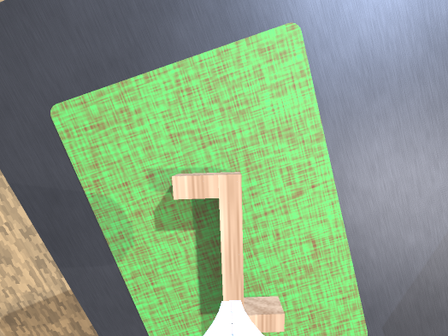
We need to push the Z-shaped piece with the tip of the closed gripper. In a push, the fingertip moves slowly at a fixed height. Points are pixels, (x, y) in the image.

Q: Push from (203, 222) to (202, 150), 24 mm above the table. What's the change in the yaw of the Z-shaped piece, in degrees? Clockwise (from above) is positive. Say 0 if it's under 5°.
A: 7
